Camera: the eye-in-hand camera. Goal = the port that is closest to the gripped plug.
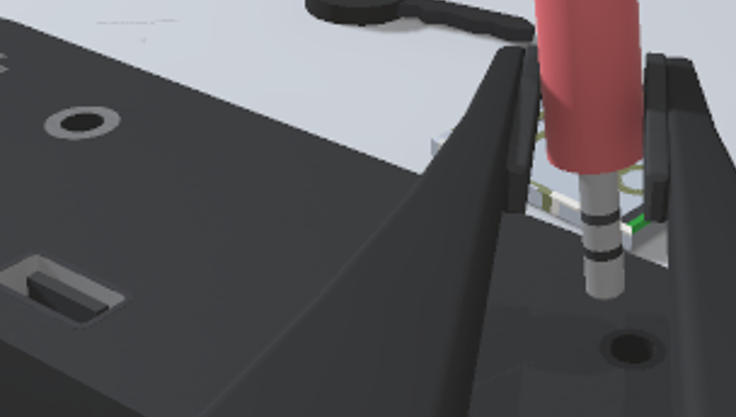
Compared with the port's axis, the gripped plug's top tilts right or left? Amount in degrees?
7.2 degrees left

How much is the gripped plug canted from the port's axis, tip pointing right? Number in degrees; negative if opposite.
7.2

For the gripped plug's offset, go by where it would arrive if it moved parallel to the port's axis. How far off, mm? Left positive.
2.8 mm

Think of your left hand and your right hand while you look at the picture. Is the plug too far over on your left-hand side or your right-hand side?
It's too far over on the left-hand side.

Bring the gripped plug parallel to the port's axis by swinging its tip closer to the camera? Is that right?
No

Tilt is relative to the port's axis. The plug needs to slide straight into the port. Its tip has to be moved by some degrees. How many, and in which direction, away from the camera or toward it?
2.1 degrees, away from the camera.

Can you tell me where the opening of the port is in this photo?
(632, 349)

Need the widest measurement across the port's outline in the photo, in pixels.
47

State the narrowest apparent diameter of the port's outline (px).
29

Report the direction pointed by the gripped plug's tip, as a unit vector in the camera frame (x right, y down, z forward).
[0.05, 0.95, 0.31]

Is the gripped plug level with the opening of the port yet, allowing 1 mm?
No

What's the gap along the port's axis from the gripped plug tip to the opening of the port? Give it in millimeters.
5.7 mm

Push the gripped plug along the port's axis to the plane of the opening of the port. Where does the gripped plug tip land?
(601, 345)
